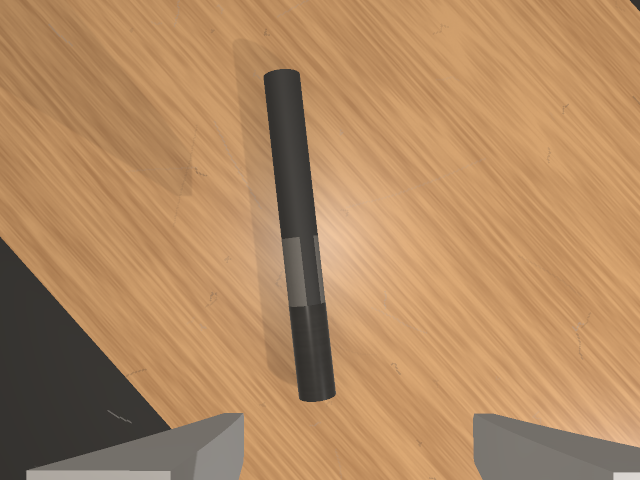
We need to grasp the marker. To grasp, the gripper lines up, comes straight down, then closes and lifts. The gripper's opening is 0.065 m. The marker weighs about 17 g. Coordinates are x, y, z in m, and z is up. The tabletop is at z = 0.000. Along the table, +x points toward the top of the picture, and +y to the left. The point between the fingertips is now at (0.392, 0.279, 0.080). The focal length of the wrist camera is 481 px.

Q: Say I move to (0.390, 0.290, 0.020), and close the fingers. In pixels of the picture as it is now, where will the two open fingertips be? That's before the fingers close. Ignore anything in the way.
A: (241, 382) and (400, 383)

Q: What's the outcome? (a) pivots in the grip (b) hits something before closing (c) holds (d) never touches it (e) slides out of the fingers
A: d
